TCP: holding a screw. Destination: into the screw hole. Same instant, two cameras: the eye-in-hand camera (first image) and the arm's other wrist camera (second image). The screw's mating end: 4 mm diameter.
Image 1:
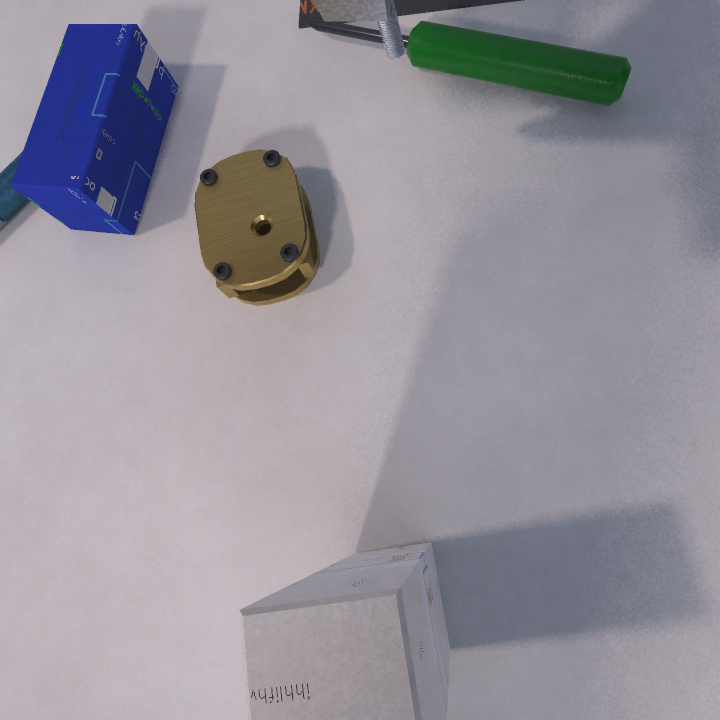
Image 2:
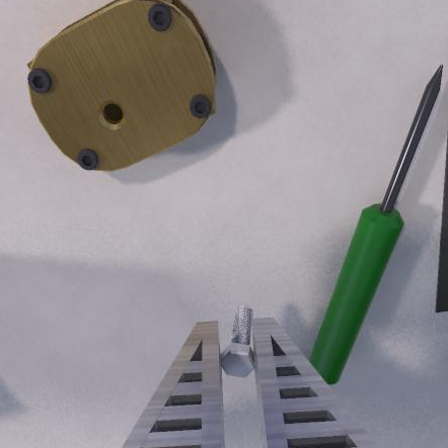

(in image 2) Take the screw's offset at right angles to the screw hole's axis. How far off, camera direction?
27 mm too far from the camera.
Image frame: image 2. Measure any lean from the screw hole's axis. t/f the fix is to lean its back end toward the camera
false
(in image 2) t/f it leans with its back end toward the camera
true
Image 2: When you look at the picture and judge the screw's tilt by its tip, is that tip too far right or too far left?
The tip is too far right.
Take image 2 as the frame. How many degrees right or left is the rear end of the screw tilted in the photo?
6° left.
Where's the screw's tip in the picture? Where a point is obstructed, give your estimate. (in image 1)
(395, 52)
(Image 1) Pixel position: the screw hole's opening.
(261, 225)
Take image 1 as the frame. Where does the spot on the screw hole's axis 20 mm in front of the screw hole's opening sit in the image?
(231, 182)
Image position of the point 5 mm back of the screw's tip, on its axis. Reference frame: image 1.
(391, 34)
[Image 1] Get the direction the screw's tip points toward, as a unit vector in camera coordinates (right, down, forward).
[0.25, 0.17, 0.95]
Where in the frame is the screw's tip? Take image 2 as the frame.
(244, 312)
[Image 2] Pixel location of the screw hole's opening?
(112, 115)
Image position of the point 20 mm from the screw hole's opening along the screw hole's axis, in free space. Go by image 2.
(95, 147)
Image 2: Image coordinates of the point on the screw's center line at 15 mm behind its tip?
(239, 352)
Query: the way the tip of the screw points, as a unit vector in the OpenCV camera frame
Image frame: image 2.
[0.09, -0.60, 0.80]
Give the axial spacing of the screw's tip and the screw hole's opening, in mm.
28 mm
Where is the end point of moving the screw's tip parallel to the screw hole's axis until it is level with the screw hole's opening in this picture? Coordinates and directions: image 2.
(242, 249)
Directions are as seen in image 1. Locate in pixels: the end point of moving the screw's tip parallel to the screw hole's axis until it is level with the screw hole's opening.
(407, 138)
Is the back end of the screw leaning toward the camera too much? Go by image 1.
Yes
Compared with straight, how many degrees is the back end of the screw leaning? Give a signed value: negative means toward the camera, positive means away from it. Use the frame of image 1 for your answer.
-3°
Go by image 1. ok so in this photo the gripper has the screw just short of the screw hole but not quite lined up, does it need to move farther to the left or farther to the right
farther to the left
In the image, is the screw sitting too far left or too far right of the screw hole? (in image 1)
Right
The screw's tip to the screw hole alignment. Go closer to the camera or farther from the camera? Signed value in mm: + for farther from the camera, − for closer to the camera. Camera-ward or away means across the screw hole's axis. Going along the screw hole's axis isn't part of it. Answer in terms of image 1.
-8
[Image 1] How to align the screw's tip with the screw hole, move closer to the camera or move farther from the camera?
closer
